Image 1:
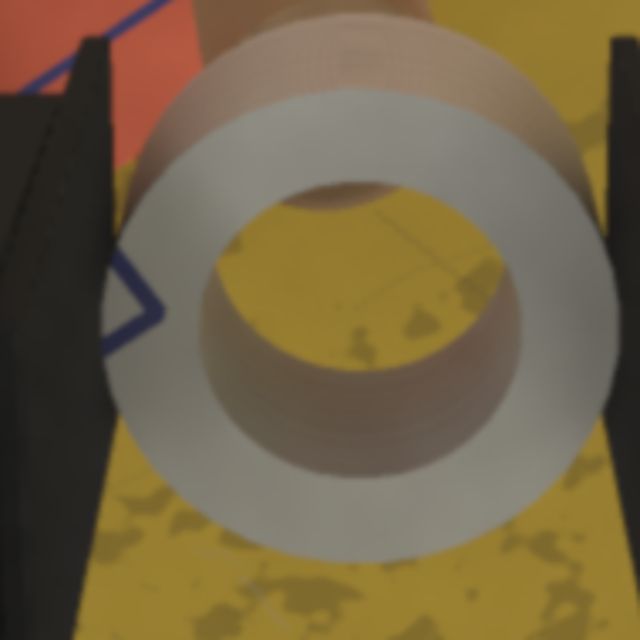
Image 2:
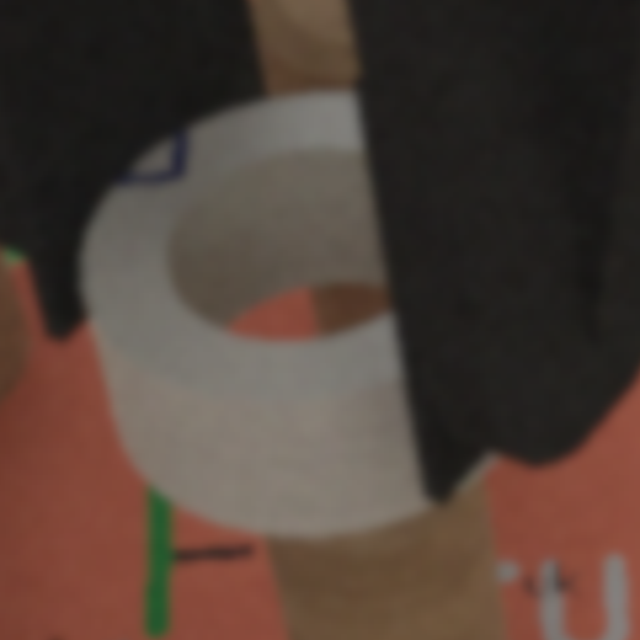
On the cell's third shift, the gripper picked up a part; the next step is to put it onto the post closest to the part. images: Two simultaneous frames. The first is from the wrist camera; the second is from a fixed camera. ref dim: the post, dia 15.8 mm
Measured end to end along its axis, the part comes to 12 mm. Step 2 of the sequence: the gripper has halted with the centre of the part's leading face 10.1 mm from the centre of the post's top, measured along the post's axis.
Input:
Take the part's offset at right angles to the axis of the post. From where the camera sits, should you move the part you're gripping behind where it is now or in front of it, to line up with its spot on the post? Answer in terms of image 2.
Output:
Behind
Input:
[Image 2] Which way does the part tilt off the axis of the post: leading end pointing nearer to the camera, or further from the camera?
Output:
Nearer
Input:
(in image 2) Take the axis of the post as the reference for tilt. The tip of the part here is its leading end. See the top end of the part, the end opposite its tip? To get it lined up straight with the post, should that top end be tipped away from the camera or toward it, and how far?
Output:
Toward the camera, 12 degrees.
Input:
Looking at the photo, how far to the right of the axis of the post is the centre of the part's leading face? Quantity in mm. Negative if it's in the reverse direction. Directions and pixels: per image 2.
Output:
-1.2
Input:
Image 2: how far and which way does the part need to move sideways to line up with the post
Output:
1.2 mm right
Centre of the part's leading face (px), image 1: [360, 235]
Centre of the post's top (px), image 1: [338, 122]
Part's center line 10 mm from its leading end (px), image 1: [360, 313]
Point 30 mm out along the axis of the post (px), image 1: [417, 428]
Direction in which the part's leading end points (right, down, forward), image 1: [0.00, -0.23, 0.97]
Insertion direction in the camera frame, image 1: [-0.14, -0.38, 0.91]
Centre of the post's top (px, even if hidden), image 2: [361, 438]
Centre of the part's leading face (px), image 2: [330, 377]
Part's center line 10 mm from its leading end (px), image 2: [310, 267]
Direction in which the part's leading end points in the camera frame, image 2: [0.04, 0.73, 0.68]
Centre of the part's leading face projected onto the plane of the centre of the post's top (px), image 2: [346, 457]
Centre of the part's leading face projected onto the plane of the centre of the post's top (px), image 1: [337, 145]
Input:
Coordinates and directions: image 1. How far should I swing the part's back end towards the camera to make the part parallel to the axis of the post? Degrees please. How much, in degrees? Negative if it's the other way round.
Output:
-11
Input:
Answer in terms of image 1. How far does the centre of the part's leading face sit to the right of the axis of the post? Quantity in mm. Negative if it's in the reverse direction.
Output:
-0.4
